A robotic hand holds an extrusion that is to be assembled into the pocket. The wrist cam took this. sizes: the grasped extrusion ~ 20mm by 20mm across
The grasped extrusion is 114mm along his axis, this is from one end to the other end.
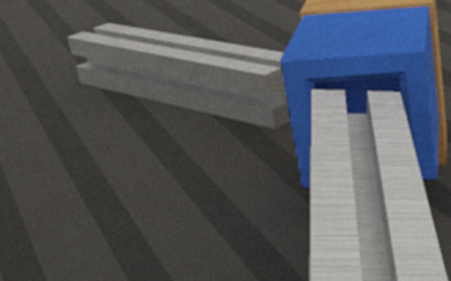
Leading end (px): (354, 131)
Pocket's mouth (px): (361, 122)
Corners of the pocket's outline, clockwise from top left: (312, 85), (398, 79), (407, 157), (325, 162)
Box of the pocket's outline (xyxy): [312, 79, 407, 162]
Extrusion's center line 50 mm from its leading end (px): (366, 242)
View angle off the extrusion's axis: 24 degrees
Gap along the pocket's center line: 1.53 cm
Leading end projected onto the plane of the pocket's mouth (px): (360, 106)

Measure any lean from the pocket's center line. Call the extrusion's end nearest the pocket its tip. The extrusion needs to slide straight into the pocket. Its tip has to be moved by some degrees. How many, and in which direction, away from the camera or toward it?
2 degrees, toward the camera.

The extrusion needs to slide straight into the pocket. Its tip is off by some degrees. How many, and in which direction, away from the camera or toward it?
2 degrees, away from the camera.

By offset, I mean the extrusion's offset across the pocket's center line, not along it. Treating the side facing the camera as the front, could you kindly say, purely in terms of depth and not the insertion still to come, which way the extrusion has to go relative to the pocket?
Toward the back

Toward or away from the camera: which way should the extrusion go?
Away from the camera

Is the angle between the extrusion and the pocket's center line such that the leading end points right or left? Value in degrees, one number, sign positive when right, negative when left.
-8

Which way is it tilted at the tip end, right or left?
left

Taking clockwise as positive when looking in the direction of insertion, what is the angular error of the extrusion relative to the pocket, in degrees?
9°

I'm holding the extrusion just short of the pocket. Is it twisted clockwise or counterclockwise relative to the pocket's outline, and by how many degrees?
Clockwise, 9 degrees.

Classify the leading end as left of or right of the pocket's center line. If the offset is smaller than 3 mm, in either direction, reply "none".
none
